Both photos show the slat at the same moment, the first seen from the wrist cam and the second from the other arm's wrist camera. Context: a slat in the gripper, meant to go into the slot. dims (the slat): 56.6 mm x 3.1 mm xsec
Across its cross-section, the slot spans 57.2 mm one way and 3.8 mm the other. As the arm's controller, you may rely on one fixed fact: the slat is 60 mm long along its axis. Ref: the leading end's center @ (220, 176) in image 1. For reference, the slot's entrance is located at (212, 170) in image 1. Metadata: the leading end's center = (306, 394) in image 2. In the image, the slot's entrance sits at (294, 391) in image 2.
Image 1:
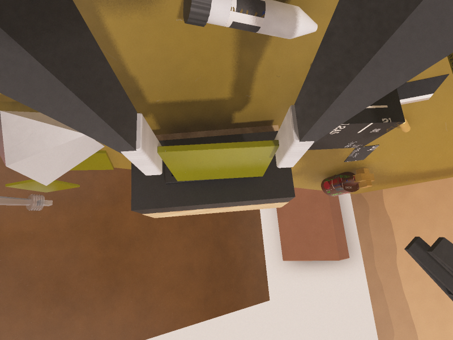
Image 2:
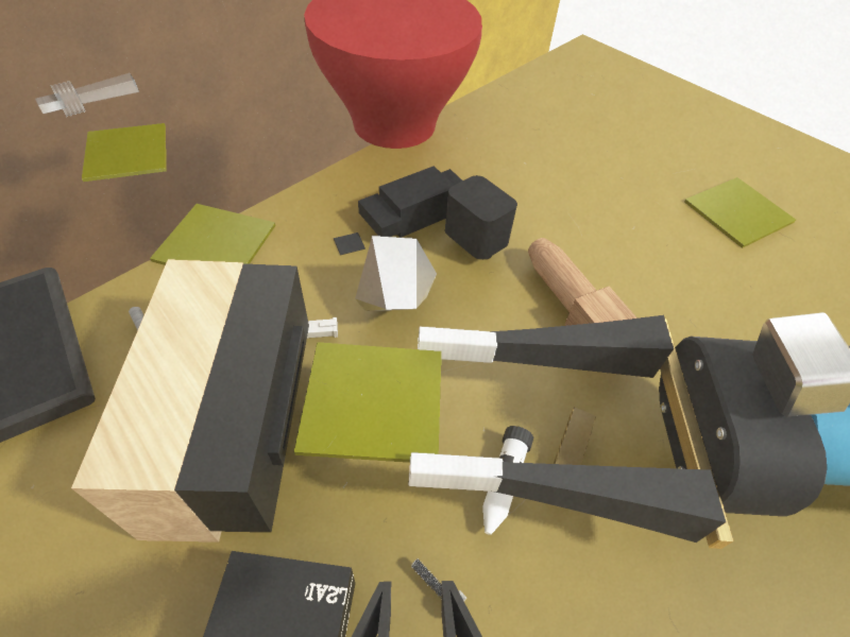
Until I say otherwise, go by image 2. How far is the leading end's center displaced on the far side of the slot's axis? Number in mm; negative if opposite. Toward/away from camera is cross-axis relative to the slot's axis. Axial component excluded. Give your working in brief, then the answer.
Image 2: leading end at (306, 394), slot at (294, 391)
Image 1: leading end at (220, 176), slot at (212, 170)
Let g be the gap along the axis, d the offset away from image 2's camera, and s the offset downward in image 2
s ≈ 1.3 mm
In image 2 it looks 5.5 mm out along the axis: 0.98 g + 0.2 d = 5.5
In image 1 it looks -5.6 mm out along the axis: 0.25 g + 0.92 d + 0.29 s = -5.6
Solving: g = 7.3 mm, d = -8.5 mm
Answer: -8.5
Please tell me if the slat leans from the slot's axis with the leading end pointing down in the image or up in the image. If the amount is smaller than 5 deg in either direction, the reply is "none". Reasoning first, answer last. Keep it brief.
Leading end at (306, 394)
50 mm back along its center line: (417, 402)
If it were straight, that would be at (417, 398)
The difference has a component of 4.1 px down in the image
At about 2.23 px/mm, that's 4.1 / 2.23 = 1.8 mm
Its back end leans asin(1.8 / 50) = 2° that way, so its leading end points up in the image
Answer: none
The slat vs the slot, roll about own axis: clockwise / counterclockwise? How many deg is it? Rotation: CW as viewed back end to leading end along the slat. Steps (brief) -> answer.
Across its leading end, its midline runs from (294, 453) to (317, 344)
Matched to the slot, that would run from (294, 454) to (317, 343)
So it's rolled about 1° clockwise
Answer: clockwise, 1 deg
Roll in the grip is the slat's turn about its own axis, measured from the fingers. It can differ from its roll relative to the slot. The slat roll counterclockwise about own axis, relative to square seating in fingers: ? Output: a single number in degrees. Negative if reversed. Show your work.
Across its leading end, its midline runs from (294, 453) to (317, 344)
Square in the fingers, that would run from (294, 453) to (317, 344)
So it's rolled about 0°
Answer: 0
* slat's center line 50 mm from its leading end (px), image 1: (218, 152)
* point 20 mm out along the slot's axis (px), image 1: (210, 162)
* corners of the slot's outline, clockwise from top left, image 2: (303, 338), (304, 343), (284, 451), (282, 447)
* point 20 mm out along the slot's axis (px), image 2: (337, 392)
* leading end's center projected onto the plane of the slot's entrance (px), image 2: (290, 394)
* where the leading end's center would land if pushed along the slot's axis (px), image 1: (220, 178)
